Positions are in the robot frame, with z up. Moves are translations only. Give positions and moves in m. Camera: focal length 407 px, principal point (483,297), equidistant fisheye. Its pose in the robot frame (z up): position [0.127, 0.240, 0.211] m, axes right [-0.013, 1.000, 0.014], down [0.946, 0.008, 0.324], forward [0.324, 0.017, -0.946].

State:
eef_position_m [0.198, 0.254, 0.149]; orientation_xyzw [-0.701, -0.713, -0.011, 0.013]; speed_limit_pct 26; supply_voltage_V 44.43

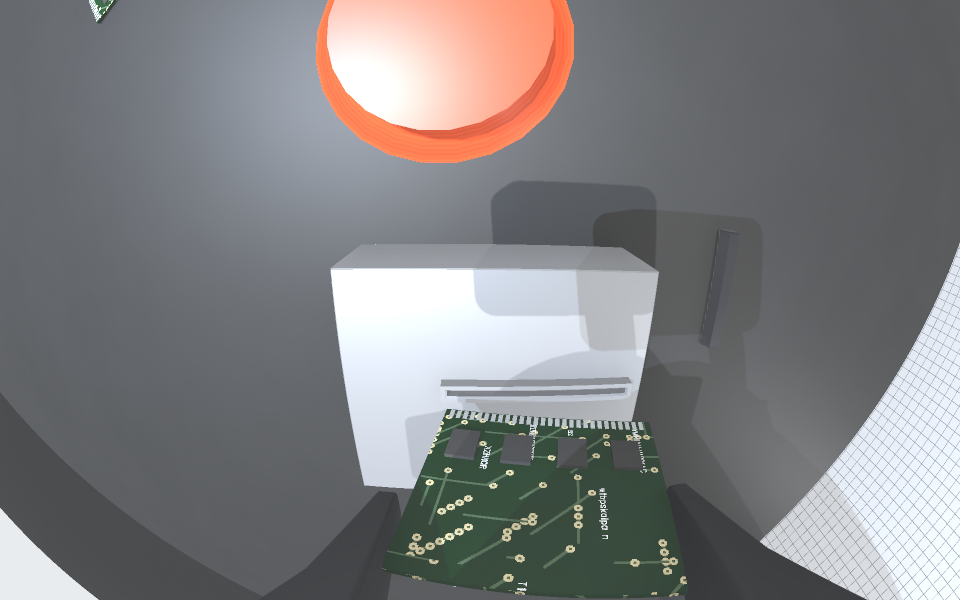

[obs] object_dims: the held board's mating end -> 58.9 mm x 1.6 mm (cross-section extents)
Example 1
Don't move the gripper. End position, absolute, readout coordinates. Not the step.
[0.198, 0.254, 0.149]
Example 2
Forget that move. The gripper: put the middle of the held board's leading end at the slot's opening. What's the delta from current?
[0.002, 0.000, -0.017]
